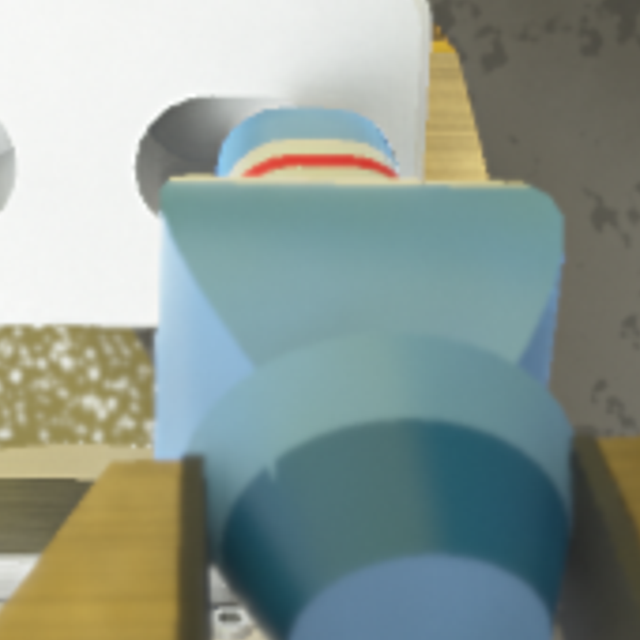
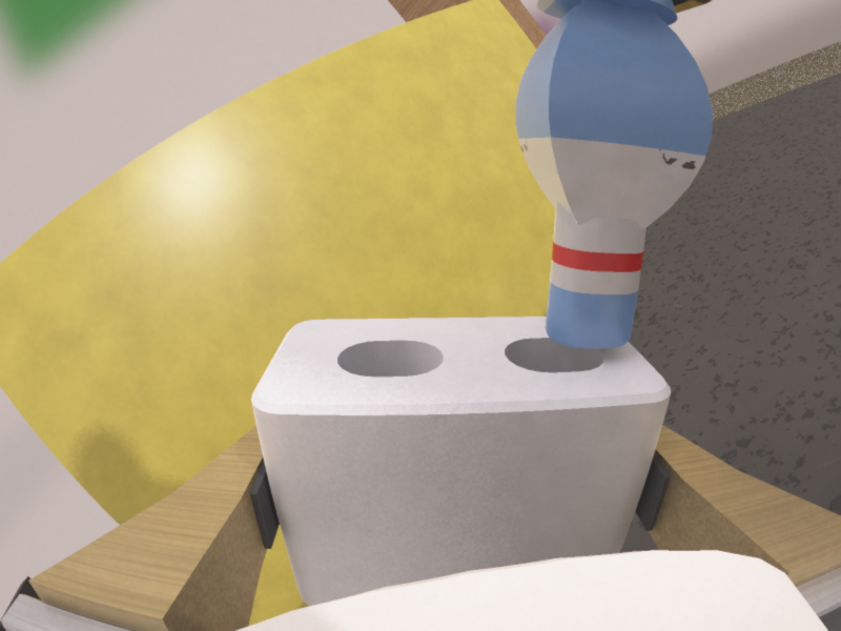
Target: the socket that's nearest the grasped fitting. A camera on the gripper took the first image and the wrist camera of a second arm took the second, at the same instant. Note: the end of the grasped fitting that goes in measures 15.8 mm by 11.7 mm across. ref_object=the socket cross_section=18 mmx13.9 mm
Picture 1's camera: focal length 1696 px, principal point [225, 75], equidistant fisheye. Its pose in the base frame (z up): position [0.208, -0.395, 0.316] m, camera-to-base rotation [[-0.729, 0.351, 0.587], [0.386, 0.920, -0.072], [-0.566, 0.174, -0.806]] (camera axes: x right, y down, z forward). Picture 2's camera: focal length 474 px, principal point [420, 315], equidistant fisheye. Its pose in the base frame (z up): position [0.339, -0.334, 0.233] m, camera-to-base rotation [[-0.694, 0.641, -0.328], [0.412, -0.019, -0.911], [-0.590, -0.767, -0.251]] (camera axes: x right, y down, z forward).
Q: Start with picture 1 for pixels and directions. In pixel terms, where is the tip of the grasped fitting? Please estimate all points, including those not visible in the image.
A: [305, 168]
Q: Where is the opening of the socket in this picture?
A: [234, 168]
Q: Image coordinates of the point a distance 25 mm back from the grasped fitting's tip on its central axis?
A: [332, 278]
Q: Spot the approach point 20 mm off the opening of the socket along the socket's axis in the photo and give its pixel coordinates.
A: [240, 255]
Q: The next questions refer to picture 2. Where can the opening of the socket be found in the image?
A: [554, 353]
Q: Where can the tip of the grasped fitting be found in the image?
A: [587, 335]
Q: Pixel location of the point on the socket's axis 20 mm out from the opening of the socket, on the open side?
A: [565, 240]
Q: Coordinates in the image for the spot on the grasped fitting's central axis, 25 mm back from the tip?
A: [603, 193]
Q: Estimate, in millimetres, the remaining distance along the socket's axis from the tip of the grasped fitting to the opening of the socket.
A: 2.8 mm
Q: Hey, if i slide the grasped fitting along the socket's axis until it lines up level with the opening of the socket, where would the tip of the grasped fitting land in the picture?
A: [585, 349]
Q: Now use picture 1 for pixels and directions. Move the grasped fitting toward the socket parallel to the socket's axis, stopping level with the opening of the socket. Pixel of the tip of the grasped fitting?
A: [303, 157]
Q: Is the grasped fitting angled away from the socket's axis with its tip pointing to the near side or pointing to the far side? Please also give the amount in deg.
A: 0°
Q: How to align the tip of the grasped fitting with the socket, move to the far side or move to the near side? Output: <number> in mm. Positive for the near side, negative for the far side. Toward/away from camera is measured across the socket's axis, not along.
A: -0.2
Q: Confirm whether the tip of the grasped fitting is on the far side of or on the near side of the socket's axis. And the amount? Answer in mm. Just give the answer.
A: near side, 0.2 mm
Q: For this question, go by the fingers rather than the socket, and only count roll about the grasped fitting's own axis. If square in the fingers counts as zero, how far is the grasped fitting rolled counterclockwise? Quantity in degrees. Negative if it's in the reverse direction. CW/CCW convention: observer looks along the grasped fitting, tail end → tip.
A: -4
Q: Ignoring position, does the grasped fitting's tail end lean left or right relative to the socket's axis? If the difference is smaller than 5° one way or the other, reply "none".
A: none
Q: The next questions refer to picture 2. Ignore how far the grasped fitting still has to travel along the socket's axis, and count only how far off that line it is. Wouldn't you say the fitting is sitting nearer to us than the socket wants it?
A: No
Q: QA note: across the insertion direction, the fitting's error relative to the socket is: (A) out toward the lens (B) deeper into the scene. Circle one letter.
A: B
